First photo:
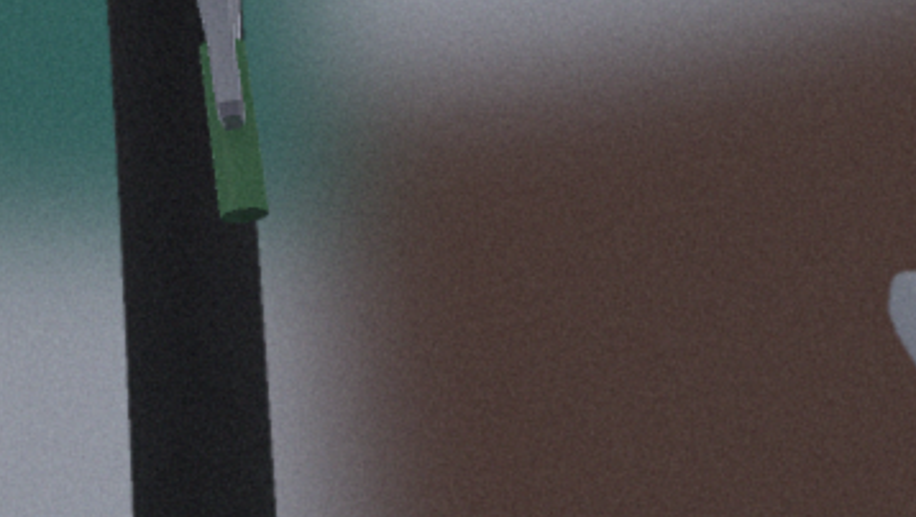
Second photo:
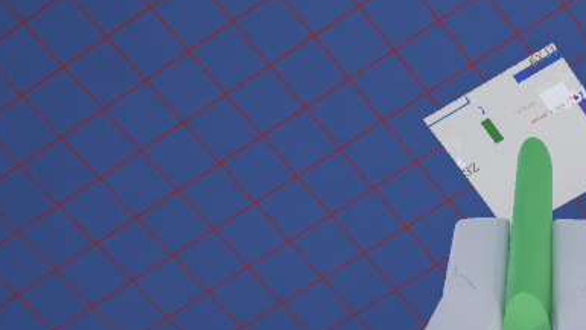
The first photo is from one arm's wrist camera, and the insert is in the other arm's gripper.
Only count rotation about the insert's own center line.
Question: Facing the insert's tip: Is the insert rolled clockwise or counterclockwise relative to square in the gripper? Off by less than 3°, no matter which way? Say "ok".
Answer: clockwise
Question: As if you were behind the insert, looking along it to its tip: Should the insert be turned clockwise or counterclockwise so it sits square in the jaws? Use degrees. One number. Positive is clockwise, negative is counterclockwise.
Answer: 6
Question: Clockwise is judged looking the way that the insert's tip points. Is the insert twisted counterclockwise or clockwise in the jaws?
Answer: counterclockwise
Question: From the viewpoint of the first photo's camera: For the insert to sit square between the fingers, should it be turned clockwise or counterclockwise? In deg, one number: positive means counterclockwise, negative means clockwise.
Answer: 6
